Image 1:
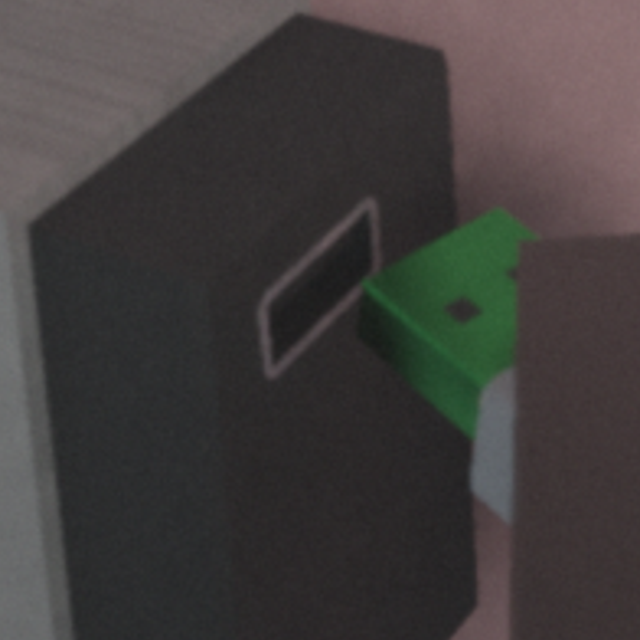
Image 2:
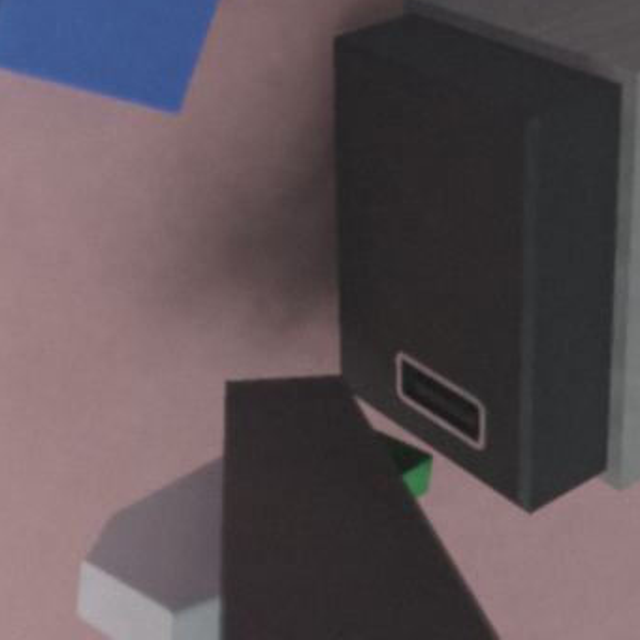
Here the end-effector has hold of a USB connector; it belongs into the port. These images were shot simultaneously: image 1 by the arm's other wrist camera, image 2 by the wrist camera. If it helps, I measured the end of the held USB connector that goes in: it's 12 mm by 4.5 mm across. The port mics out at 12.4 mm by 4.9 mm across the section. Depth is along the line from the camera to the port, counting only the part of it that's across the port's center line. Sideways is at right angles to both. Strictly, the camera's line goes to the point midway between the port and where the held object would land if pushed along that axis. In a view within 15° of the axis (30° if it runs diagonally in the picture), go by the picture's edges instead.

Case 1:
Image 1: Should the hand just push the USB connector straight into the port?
No. Swing the USB connector's back end 19° up in the image and 6° farther from the camera, pivoting on its tip. Move the USB connector 2.9 mm down in the image and 1.9 mm farther from the camera. Then push it straight in.
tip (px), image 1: (427, 269)
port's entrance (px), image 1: (321, 285)
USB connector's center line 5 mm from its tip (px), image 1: (482, 314)
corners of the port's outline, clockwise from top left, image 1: (265, 303), (370, 204), (374, 268), (270, 370)
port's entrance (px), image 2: (439, 399)
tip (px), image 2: (384, 451)
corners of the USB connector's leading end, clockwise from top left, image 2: (340, 412), (434, 453), (429, 491), (336, 449)
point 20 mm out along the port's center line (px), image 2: (301, 468)
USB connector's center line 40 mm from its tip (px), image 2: (153, 596)
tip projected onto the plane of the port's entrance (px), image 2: (437, 424)
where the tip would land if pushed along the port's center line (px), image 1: (321, 236)

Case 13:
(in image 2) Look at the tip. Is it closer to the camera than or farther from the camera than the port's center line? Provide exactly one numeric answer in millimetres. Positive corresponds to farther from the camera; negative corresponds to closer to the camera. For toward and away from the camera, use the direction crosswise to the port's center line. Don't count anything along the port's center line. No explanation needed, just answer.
2.6

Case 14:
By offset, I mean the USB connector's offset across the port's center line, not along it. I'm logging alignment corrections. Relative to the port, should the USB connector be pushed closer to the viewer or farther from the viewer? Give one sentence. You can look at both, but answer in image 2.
It should be pushed closer to the viewer.
